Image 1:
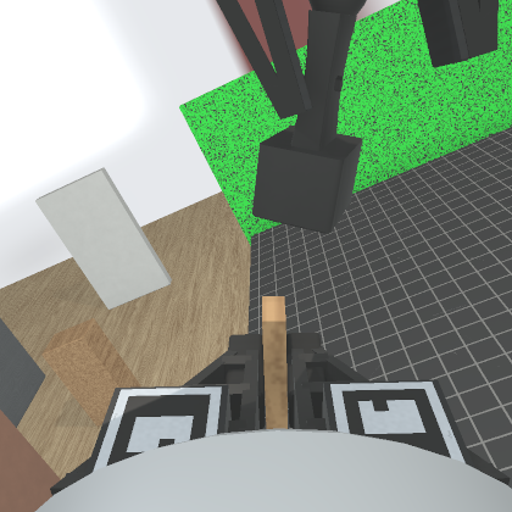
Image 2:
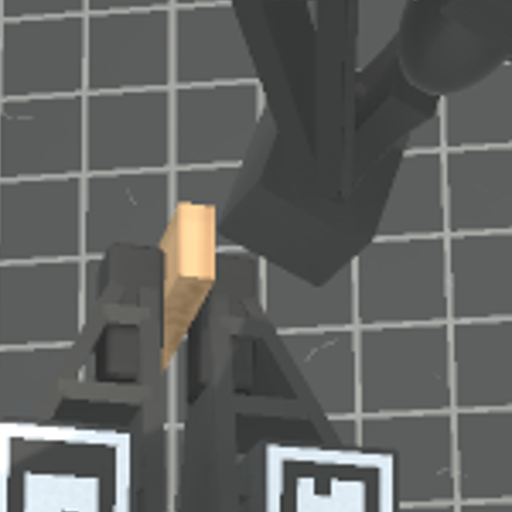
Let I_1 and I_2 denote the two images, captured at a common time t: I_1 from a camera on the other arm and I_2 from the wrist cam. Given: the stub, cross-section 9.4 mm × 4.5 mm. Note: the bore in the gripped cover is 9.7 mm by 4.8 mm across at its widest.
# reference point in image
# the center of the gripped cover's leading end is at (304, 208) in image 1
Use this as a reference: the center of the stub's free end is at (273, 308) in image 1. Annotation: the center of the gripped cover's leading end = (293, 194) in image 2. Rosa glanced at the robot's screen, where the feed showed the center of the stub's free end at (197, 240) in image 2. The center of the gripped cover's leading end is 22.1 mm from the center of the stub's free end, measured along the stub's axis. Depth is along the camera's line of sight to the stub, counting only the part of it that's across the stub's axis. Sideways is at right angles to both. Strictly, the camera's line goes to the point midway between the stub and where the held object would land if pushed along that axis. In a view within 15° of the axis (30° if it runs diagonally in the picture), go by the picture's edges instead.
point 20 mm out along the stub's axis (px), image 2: (237, 161)
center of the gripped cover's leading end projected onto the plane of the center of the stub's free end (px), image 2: (244, 278)
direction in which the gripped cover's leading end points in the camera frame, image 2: [-0.41, 0.22, 0.88]
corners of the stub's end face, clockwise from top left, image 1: (262, 296), (284, 295), (285, 320), (262, 321)
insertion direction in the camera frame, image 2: [-0.28, 0.25, 0.93]
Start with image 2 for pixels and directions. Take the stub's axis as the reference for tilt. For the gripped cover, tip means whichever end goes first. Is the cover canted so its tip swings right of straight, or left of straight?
Left
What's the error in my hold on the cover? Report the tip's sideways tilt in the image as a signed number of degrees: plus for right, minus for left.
-8°
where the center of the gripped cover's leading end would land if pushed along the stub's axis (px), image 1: (304, 318)
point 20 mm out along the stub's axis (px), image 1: (270, 212)
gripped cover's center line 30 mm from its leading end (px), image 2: (425, 58)
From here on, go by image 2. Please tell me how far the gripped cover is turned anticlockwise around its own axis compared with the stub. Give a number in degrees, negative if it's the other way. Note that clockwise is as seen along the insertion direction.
-19
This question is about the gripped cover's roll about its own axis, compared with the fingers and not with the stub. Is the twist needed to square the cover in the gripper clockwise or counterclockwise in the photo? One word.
counterclockwise
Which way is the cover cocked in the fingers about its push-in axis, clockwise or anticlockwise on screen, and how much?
clockwise, 19°
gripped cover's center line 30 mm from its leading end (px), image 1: (333, 20)
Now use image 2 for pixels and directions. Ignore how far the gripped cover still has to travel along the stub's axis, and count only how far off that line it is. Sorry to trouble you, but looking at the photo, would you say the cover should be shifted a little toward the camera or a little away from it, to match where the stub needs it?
away
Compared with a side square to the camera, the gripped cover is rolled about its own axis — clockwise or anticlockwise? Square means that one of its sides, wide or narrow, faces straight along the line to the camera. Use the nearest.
anticlockwise
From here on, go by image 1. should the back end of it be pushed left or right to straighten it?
left
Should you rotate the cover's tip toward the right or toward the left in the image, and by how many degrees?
Toward the right, 8°
